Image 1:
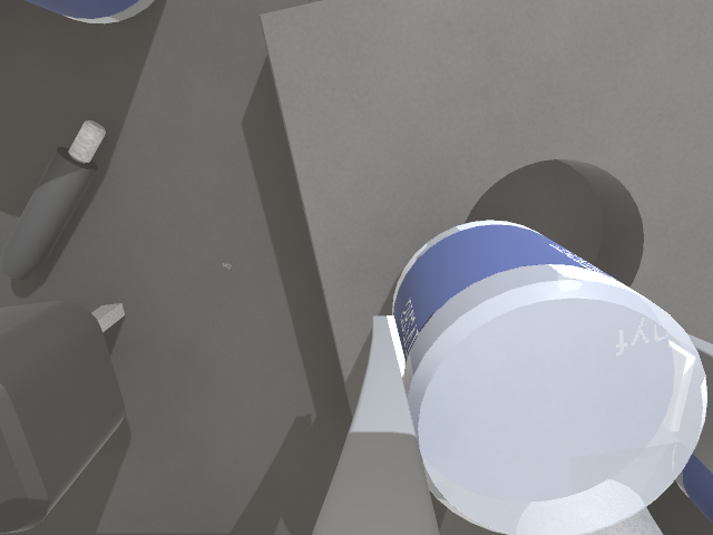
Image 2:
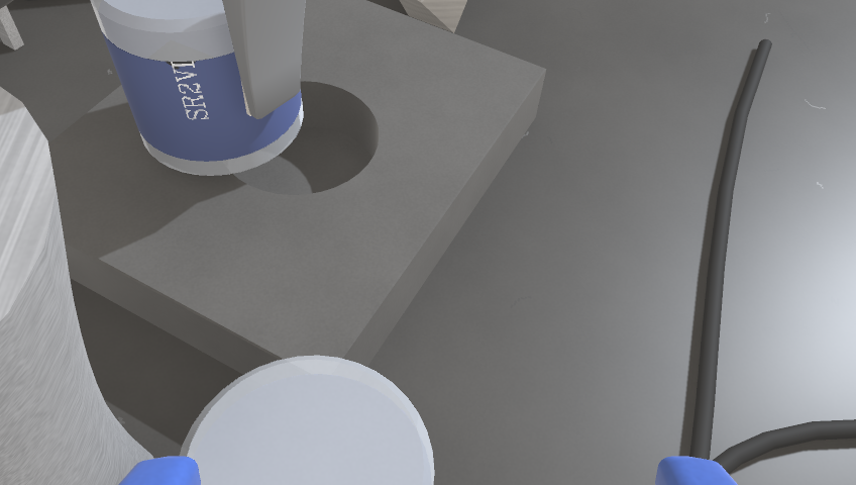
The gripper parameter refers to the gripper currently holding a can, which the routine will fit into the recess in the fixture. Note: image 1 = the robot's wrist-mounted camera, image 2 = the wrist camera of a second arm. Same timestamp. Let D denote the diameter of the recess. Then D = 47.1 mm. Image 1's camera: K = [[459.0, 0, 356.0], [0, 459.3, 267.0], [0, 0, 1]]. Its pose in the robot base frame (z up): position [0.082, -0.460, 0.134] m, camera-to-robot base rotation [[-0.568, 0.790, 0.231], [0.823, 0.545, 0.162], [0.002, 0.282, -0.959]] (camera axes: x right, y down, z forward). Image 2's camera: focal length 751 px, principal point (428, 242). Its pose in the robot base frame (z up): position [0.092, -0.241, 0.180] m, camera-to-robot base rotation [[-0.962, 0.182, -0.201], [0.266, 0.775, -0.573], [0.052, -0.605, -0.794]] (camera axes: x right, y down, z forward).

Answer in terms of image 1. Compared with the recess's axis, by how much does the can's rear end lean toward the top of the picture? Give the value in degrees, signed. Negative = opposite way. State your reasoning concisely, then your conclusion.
Leading end at (482, 307)
30 mm back along its center line: (517, 365)
If it were straight, that would be at (523, 365)
The difference has a component of 0.1 px toward the bottom of the picture
At about 4.71 px/mm, that's 0.1 / 4.71 = 0.0 mm
Its rear end leans asin(0.0 / 30) = 0° that way
Final answer: 0

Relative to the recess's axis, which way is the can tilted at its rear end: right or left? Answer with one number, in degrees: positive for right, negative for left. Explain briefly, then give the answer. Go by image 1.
Leading end at (482, 307)
30 mm back along its center line: (517, 365)
If it were straight, that would be at (523, 365)
The difference has a component of 5.6 px left
At about 5.2 px/mm, that's 5.6 / 5.2 = 1.1 mm
Its rear end leans asin(1.1 / 30) = 2° that way, so its leading end points right
Final answer: -2

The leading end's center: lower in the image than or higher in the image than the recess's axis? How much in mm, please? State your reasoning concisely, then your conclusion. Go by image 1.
Leading end at (482, 307), recess at (549, 254)
Gap along the axis ≈ 2.9 mm
Pushed straight in, it lands at (479, 303)
Its miss has a component of 49.4 px toward the bottom of the picture
Scale that way ≈ 3.73 px/mm
Offset = 49.4 / 3.73 = 13.2 mm
Final answer: lower, 13.2 mm

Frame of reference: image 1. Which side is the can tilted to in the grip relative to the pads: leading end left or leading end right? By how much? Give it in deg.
right, 3 deg
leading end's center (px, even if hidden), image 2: (224, 122)
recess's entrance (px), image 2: (299, 134)
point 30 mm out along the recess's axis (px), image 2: (289, 52)
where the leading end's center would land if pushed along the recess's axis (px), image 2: (225, 130)
